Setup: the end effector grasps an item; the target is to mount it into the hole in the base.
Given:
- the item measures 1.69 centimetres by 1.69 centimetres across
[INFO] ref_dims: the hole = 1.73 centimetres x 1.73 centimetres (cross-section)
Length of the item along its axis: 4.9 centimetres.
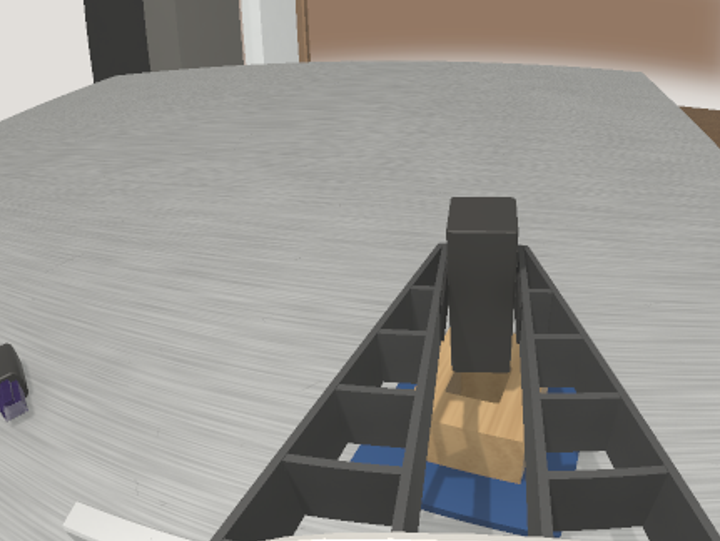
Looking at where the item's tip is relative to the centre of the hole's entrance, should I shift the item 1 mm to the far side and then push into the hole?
No. That move goes the wrong way. Swing the item's tail end 5° to the far side, pivoting on its tip. Roll it 15° clockwise, as seen from its tail end. Shift the item 1 mm to the near side. Then slide it straight in.
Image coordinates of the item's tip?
[481, 352]
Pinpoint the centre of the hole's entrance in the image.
[479, 379]
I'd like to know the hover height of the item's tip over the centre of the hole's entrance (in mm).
11 mm
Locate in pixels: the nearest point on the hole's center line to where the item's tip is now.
[480, 354]
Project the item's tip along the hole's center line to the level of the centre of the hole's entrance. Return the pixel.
[480, 377]
